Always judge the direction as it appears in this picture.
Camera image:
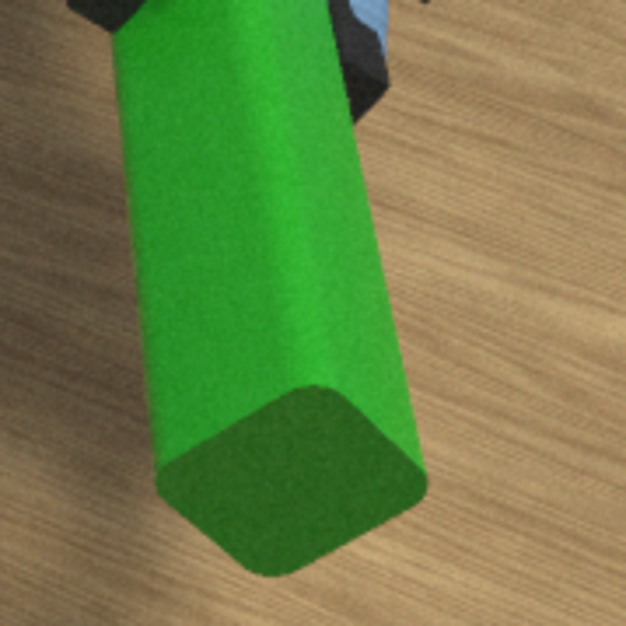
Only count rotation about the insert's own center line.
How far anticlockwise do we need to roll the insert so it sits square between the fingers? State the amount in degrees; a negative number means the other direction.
+14
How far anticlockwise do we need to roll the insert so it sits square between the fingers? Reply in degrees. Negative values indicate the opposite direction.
+14
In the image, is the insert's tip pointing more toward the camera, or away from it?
Toward
